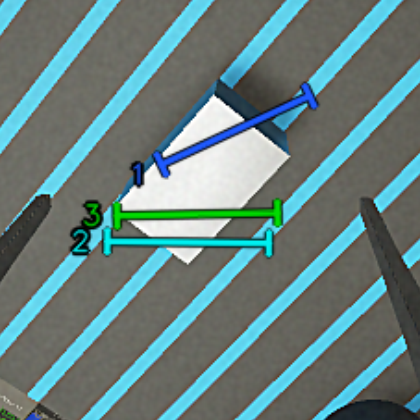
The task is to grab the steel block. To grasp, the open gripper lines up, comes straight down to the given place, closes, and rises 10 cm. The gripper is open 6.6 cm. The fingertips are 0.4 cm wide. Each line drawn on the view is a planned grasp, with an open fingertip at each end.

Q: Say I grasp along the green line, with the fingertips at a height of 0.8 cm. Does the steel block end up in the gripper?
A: No.
